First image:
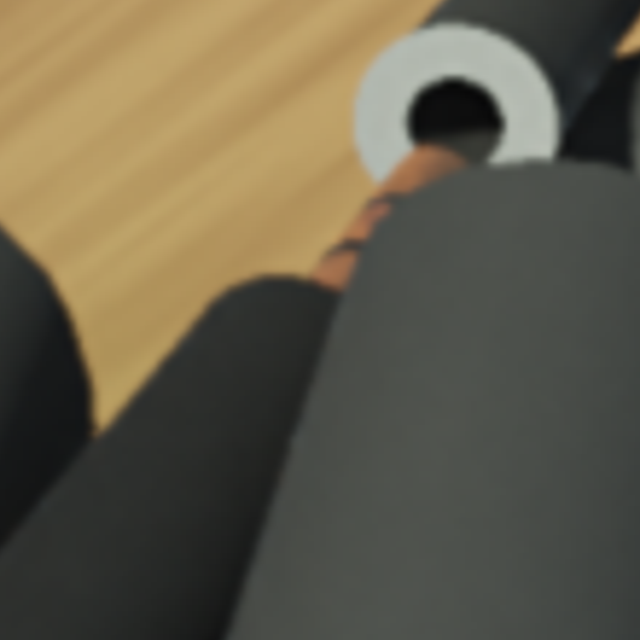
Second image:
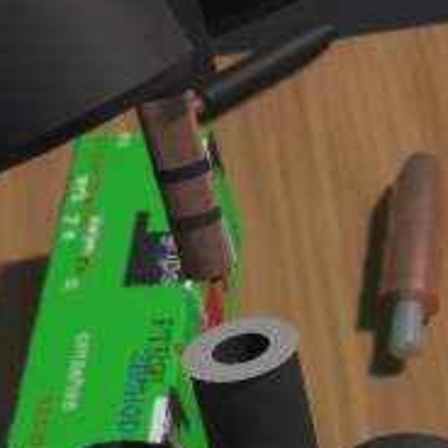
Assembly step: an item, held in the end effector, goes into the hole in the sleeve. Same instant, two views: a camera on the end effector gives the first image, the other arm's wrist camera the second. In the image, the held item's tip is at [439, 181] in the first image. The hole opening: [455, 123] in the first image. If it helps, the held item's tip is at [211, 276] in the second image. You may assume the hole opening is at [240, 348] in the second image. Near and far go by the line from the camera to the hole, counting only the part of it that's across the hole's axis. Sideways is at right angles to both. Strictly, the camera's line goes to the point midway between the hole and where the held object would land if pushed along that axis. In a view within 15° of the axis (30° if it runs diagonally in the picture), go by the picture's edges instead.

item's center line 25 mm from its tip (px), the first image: [155, 558]
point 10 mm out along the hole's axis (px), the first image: [386, 211]
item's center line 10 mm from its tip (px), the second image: [174, 143]
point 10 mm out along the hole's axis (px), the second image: [212, 230]
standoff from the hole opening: 0.69 cm
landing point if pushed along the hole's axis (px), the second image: [231, 358]
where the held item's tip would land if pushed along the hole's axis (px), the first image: [485, 122]
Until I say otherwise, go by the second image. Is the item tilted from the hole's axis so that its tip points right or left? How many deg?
right, 2°
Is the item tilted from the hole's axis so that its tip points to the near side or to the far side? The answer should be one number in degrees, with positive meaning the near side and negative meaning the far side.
9
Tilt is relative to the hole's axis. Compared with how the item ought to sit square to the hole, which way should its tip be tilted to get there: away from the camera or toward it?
Away from the camera
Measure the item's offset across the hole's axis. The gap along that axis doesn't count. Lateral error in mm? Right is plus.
-0.8 mm
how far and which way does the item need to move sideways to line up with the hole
0.8 mm right
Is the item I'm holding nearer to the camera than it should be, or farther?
It's nearer than it should be.
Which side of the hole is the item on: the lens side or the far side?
the lens side
